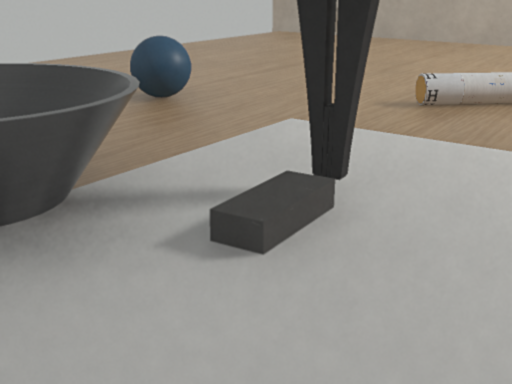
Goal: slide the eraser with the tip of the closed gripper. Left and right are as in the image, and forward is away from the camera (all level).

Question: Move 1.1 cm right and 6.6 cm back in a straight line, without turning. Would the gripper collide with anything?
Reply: Yes.
